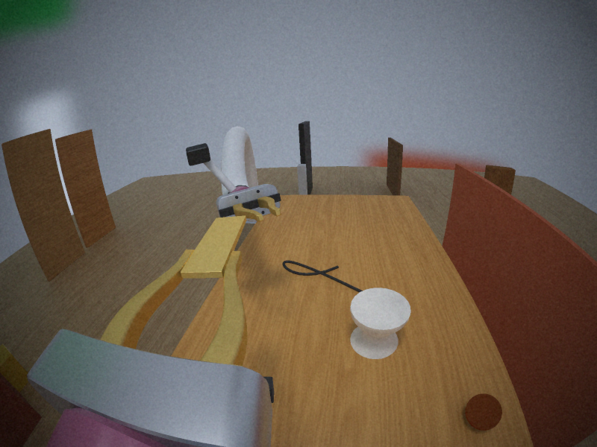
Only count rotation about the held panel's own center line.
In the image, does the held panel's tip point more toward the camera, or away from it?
away
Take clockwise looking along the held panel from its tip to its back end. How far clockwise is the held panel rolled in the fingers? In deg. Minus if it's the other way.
5
